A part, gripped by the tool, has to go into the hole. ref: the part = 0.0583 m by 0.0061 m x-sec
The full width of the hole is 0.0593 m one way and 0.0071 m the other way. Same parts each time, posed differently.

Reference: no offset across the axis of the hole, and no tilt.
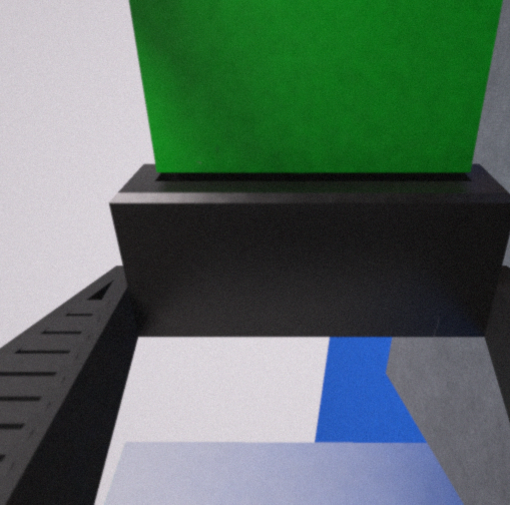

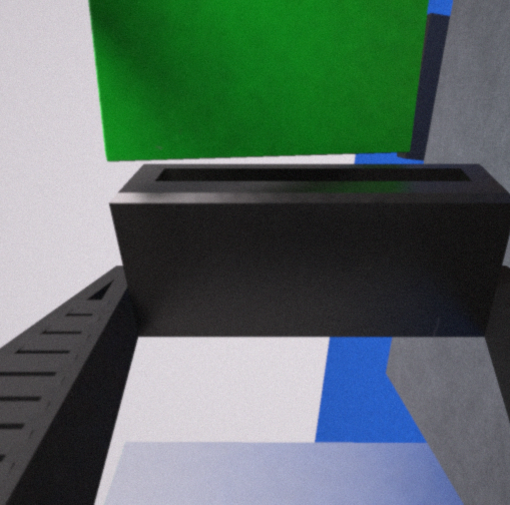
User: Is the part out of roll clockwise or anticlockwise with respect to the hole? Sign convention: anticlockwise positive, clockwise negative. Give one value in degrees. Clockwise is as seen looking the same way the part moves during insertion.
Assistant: 24
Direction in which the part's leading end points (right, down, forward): [-0.04, 0.93, 0.36]

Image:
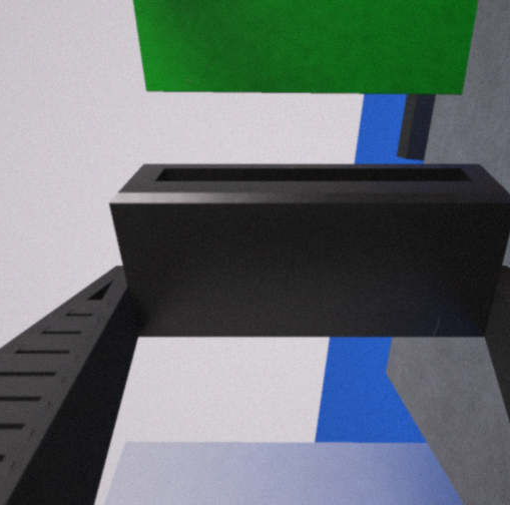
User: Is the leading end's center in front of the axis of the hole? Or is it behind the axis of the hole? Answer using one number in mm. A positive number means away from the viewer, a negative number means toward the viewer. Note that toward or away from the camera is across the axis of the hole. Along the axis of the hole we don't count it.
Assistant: 6.6
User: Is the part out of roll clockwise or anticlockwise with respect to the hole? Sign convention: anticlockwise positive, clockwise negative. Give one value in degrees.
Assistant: 0
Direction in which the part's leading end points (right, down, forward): [-0.01, 0.88, 0.48]

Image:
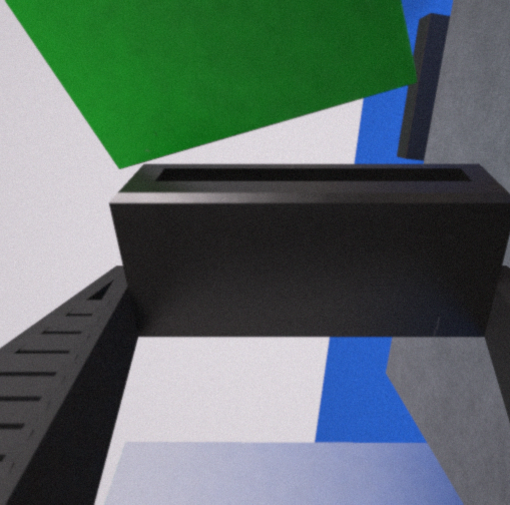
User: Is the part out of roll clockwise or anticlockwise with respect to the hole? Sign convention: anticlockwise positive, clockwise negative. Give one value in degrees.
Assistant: -10
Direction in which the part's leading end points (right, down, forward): [0.34, 0.74, 0.58]

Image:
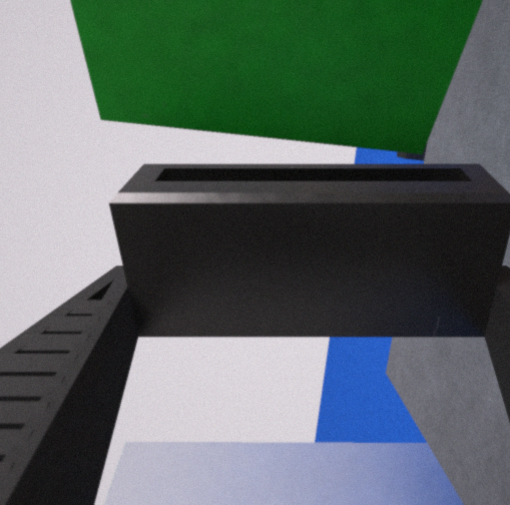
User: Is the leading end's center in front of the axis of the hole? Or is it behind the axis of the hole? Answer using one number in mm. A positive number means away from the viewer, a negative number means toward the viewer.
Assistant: 1.2
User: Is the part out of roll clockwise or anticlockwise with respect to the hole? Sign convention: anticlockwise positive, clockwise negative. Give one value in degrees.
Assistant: 0
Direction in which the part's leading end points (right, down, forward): [-0.11, 0.64, 0.76]

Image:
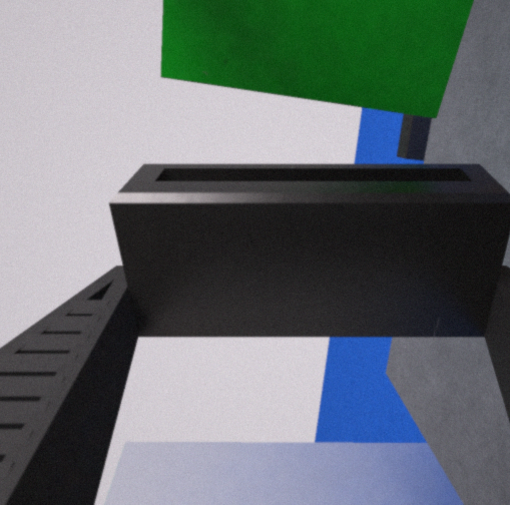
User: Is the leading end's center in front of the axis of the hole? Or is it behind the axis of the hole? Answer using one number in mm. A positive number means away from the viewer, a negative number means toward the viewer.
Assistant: 15.4
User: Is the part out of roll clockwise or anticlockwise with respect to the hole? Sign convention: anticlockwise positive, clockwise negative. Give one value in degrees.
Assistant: 11
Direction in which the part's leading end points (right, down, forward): [-0.18, 0.86, 0.47]
